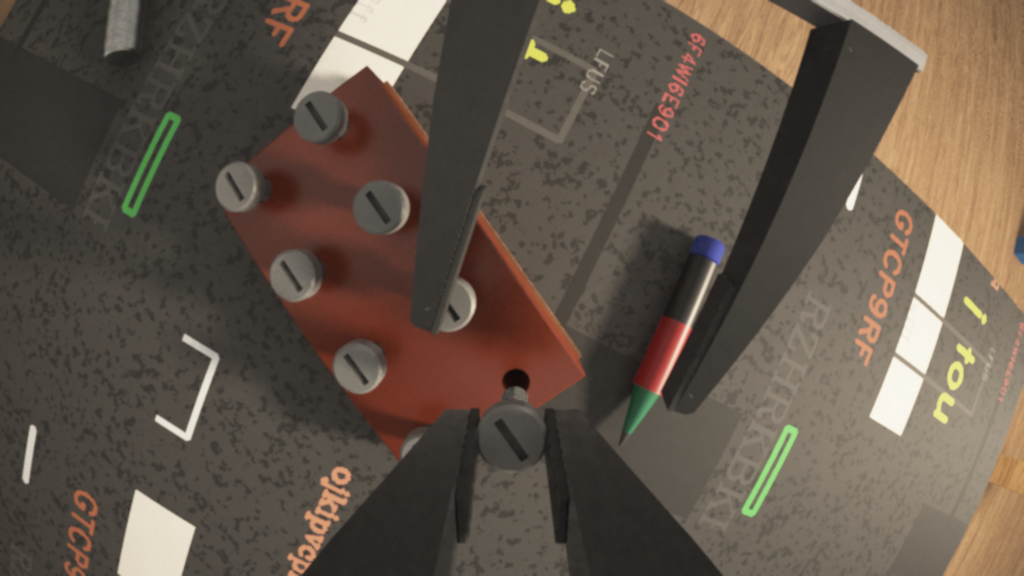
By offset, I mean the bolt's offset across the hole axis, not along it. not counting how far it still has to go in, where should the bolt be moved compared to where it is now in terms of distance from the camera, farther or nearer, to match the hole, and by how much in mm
nearer, 1 mm
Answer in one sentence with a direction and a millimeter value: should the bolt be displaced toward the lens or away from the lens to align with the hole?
It should be displaced 1 mm toward the lens.
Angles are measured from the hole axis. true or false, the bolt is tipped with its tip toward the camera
false
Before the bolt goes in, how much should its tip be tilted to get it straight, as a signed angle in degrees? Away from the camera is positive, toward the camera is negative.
-7.1°
